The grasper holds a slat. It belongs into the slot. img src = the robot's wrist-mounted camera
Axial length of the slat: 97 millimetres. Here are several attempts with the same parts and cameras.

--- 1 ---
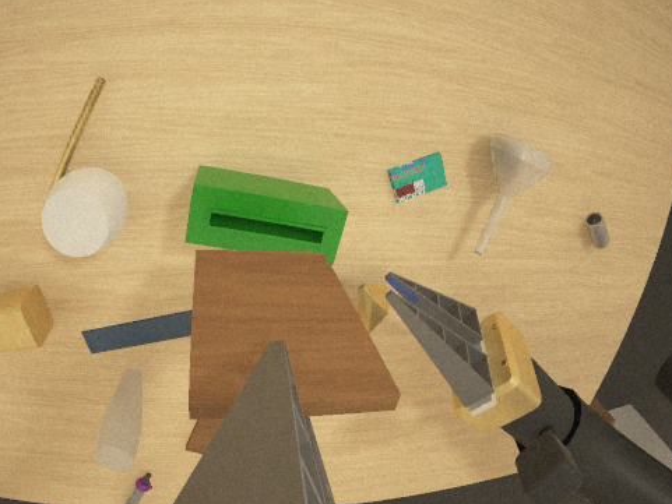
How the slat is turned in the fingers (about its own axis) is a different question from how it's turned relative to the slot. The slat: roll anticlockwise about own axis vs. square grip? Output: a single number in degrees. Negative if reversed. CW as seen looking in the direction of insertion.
-22.7
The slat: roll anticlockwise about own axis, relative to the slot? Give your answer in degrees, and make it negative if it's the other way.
7.3
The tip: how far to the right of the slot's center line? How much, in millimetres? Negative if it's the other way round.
-6.4
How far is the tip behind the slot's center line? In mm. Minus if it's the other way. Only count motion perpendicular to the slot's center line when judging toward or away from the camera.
2.5
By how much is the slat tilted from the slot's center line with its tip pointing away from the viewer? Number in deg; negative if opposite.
-1.9
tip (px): (260, 257)
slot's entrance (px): (267, 228)

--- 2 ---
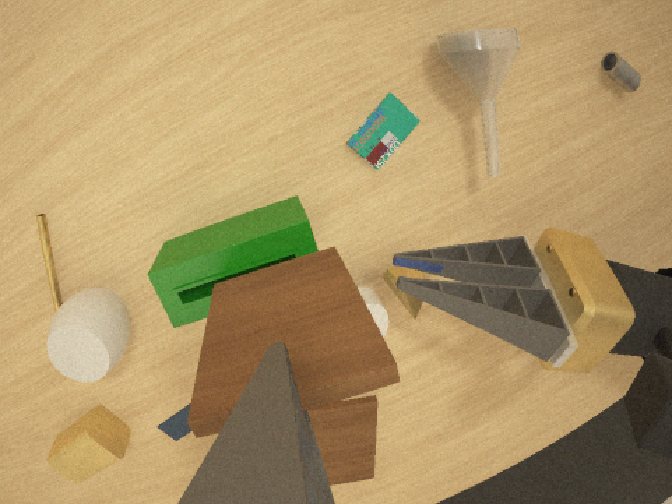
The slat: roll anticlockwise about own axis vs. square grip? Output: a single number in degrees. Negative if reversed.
0.0
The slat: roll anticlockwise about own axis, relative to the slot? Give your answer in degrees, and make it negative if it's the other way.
-0.3
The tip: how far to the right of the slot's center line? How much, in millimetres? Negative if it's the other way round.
18.6
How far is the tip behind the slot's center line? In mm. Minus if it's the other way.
-4.9
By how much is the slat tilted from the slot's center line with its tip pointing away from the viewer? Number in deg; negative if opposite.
2.0
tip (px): (275, 271)
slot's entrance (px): (237, 279)

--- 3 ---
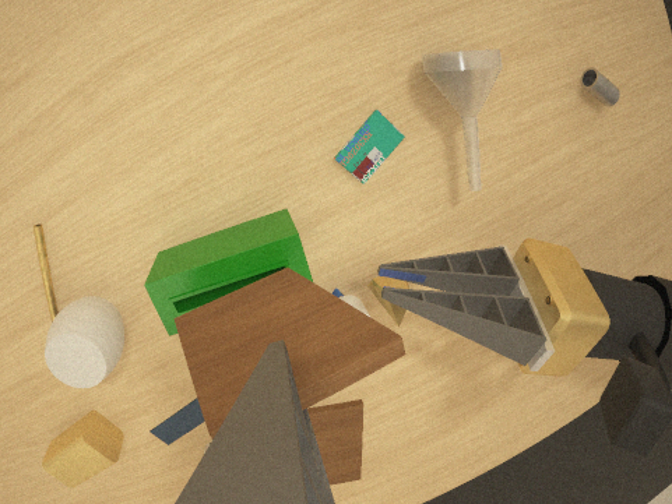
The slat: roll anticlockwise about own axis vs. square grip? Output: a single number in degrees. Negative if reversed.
-0.7
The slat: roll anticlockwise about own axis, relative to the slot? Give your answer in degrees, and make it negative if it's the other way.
0.6
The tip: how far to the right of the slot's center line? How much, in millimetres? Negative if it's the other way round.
1.9
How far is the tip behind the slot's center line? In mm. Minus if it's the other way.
-2.0
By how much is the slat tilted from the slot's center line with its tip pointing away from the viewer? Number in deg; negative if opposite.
10.8
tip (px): (234, 298)
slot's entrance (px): (230, 290)

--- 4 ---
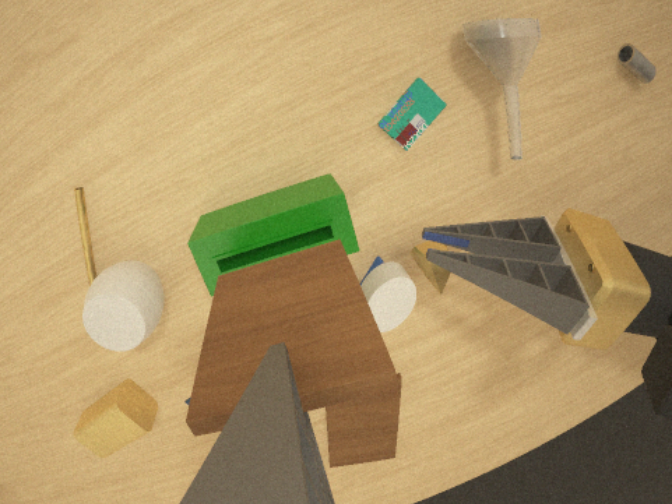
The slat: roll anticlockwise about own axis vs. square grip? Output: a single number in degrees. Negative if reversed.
0.0
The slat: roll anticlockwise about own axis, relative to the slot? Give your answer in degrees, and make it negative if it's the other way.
-0.4
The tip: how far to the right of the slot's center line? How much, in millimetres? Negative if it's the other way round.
2.4
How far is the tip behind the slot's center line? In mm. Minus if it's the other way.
0.9
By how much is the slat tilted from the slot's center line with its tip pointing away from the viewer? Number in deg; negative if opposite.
0.0
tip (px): (280, 263)
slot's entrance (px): (274, 249)

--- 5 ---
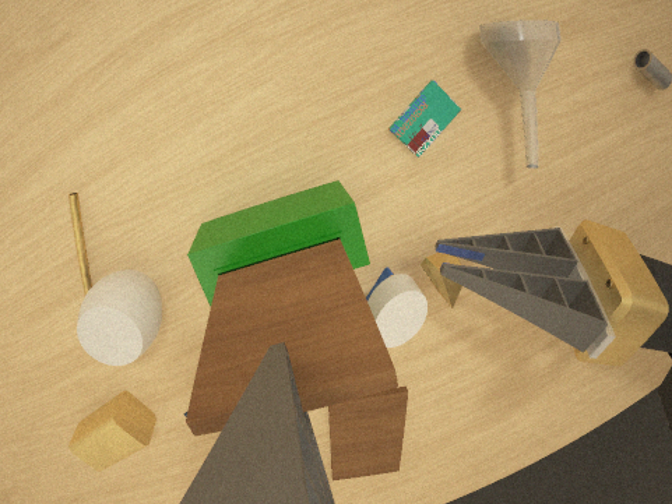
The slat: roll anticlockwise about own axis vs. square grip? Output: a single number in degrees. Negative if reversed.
0.0
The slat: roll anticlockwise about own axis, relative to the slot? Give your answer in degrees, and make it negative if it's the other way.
0.0
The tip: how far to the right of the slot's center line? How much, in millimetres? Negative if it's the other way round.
0.0
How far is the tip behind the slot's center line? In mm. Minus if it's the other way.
0.0
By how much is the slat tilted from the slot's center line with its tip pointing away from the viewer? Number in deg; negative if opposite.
0.0
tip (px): (280, 263)
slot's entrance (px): (280, 261)

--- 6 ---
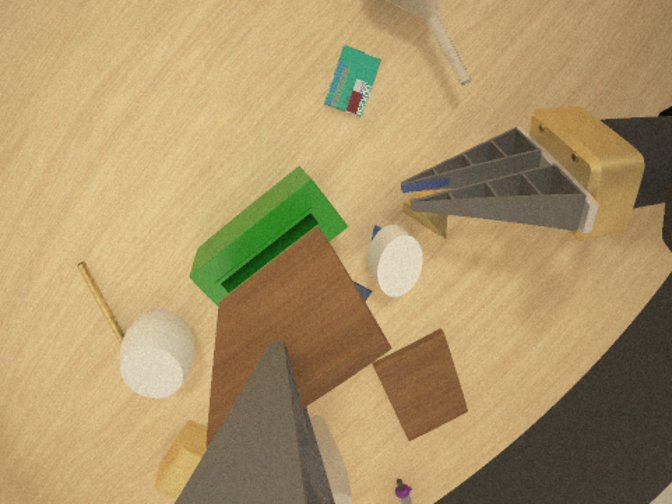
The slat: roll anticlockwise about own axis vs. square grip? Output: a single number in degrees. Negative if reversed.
20.6
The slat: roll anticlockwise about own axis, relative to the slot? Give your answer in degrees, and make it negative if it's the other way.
0.0
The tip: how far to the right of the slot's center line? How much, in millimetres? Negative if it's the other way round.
-0.1
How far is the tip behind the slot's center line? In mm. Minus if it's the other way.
-0.1
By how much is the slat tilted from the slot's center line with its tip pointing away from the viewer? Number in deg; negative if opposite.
0.0
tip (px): (270, 269)
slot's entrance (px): (268, 254)
